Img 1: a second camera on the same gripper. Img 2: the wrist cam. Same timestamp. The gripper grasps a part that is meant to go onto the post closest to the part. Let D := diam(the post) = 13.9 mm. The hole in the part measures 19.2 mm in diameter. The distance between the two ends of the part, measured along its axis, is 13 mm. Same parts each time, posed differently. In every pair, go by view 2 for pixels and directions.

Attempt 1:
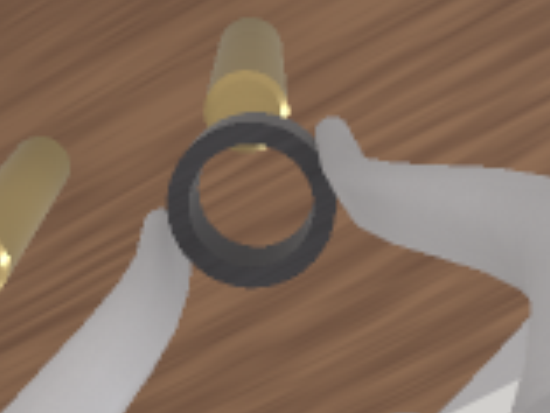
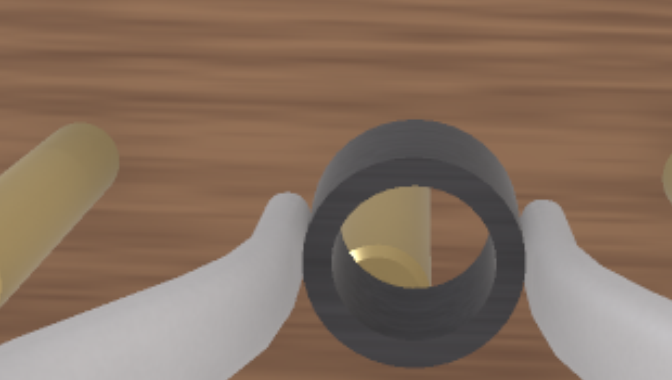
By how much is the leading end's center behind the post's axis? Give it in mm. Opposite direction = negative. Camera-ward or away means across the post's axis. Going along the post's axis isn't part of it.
-12

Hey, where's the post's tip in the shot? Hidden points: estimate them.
(377,301)

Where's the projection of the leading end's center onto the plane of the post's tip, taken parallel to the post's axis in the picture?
(415,212)

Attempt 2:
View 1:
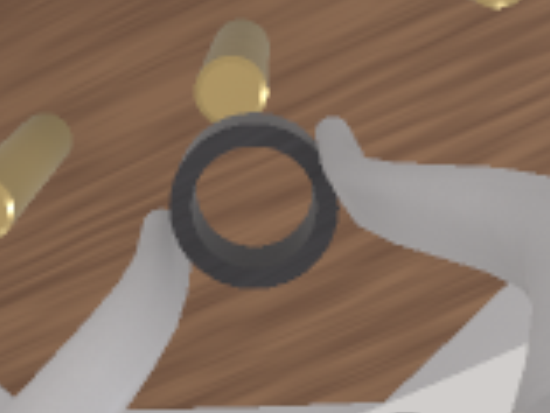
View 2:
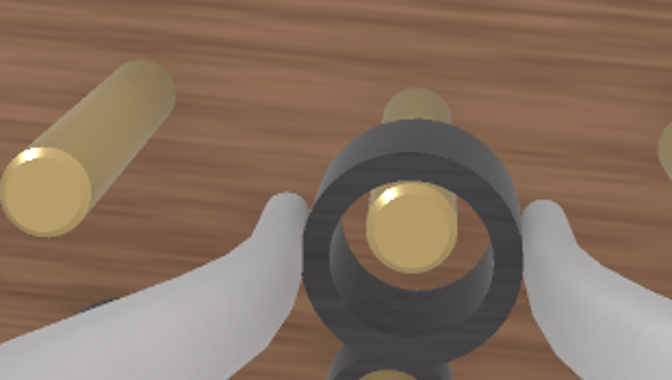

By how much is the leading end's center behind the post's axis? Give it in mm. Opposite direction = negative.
-12

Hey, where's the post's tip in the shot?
(411,231)

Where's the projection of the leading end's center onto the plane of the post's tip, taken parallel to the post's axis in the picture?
(419,152)

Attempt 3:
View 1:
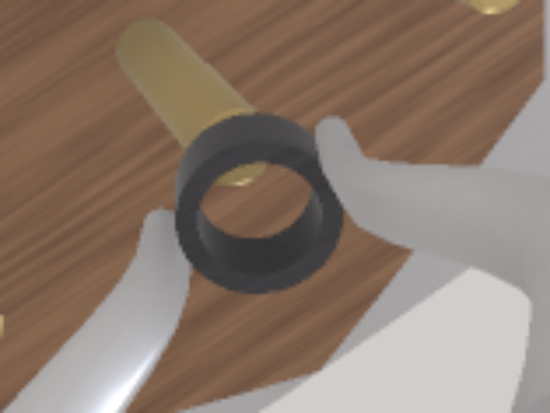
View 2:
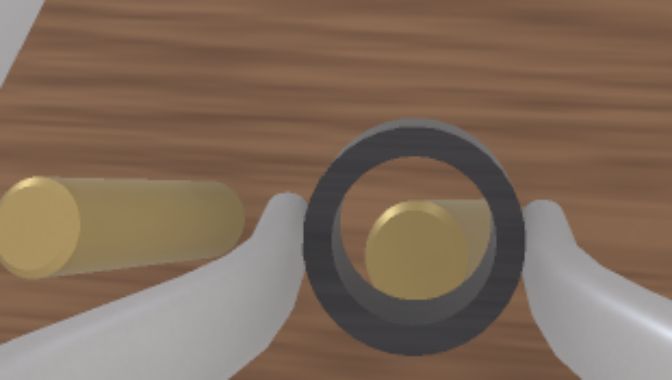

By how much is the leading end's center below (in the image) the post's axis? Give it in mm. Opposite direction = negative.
-4

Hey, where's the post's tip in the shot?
(413,255)

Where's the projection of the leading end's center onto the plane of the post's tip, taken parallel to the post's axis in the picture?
(425,221)

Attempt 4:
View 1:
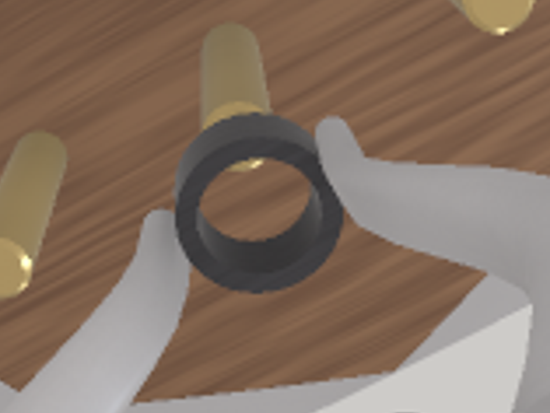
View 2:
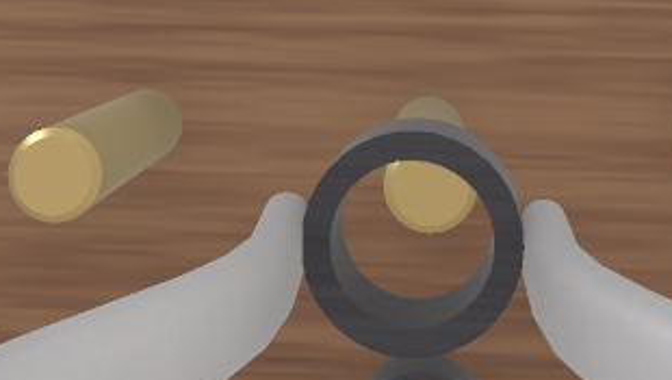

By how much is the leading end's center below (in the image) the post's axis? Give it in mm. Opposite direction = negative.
0

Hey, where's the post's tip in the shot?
(430,186)

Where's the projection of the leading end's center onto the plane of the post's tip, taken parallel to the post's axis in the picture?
(417,186)

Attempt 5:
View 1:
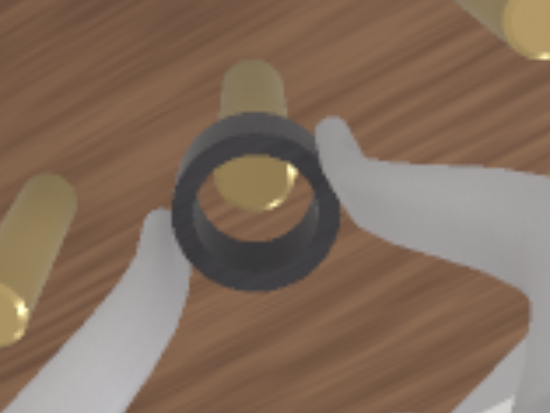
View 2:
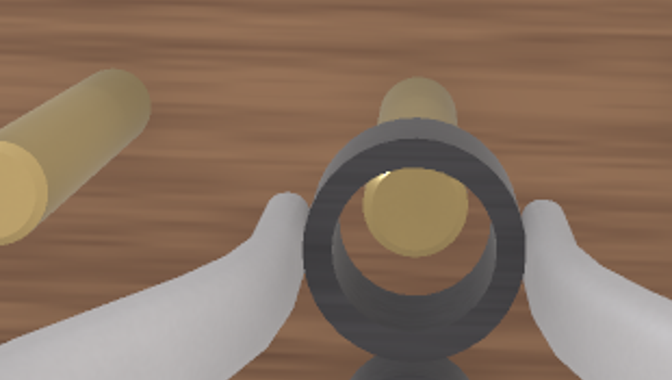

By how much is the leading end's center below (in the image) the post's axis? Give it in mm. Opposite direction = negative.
0

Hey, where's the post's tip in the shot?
(415,207)

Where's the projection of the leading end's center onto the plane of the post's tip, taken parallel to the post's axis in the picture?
(415,207)

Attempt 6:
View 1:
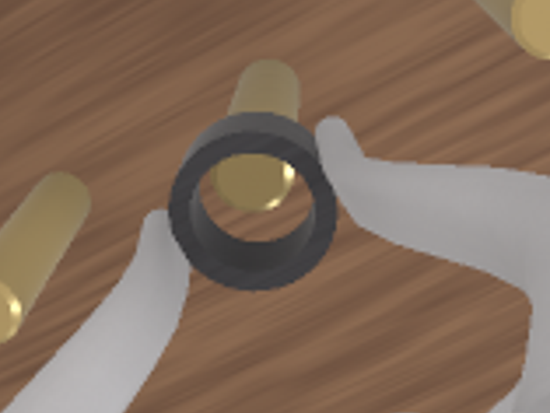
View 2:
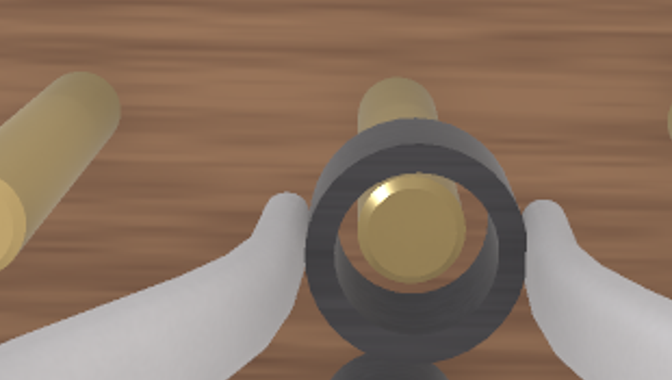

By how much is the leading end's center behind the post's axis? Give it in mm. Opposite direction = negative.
-2

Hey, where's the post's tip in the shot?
(412,233)

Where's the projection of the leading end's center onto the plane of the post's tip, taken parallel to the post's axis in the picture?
(412,216)
